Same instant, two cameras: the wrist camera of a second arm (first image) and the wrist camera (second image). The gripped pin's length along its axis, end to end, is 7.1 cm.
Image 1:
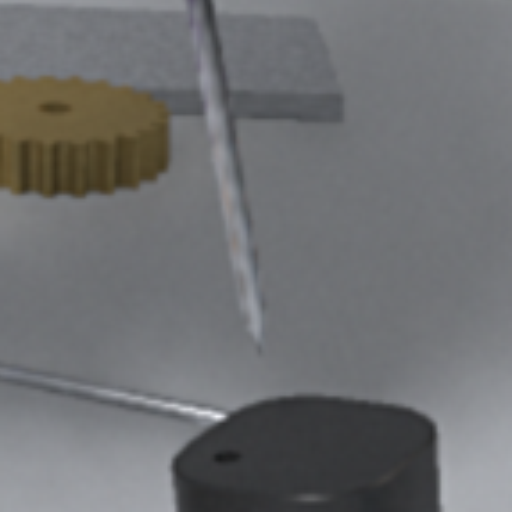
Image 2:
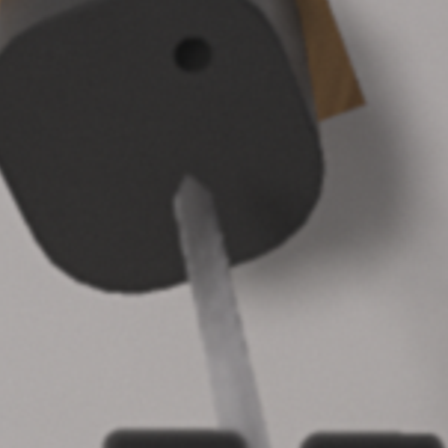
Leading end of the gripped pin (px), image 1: (261, 354)
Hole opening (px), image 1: (227, 457)
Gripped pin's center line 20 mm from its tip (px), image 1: (229, 170)
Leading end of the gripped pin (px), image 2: (188, 177)
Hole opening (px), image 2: (192, 54)
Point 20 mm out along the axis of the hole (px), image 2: (196, 175)
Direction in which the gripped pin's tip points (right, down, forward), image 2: [0.00, -0.55, 0.84]
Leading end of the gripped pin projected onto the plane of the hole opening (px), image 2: (186, 116)
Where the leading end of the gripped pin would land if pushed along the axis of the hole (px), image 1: (269, 443)
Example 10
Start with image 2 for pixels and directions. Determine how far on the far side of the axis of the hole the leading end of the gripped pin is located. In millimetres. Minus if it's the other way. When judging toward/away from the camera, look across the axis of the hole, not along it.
5
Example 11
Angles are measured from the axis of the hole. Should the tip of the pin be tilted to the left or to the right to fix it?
The tip should be tilted to the right.
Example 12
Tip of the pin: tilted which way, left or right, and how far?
5° to the left
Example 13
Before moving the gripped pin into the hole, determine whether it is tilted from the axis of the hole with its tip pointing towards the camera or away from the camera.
Away
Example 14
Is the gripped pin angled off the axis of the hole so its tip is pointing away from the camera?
Yes
